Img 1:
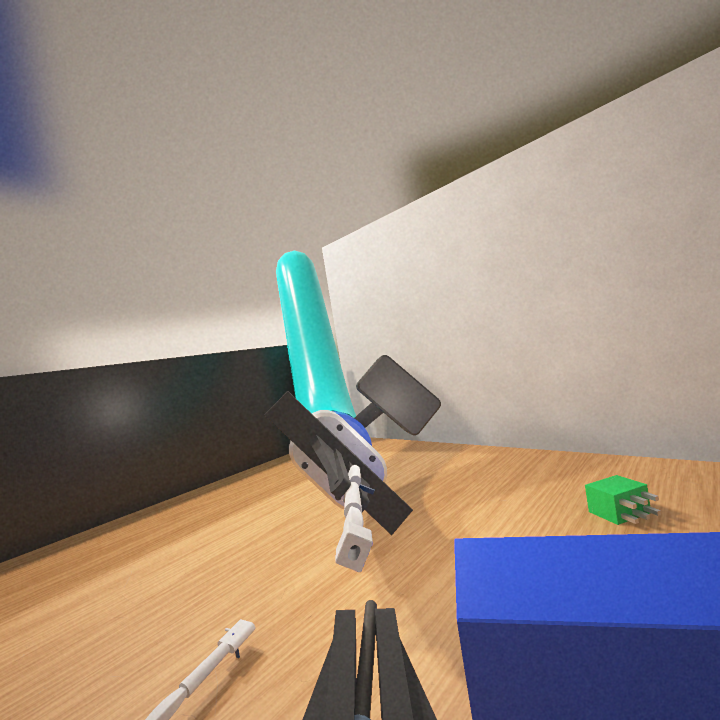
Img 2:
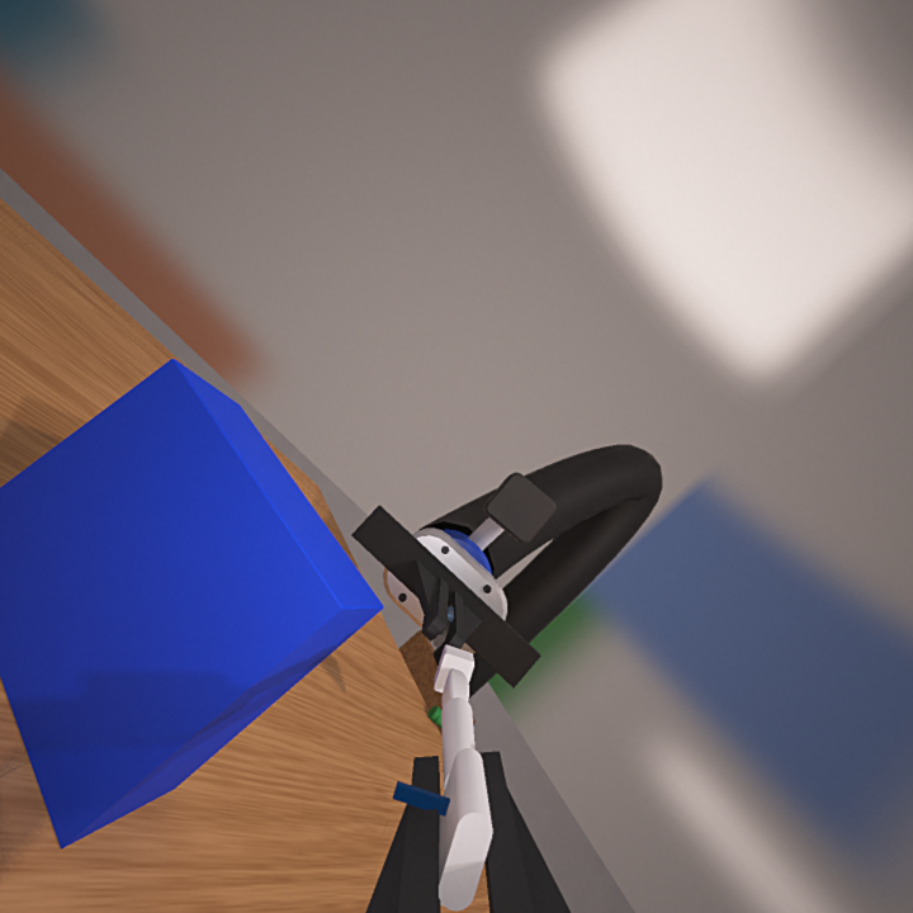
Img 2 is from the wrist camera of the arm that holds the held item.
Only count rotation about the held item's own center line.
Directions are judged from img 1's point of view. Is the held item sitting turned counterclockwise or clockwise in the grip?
Counterclockwise
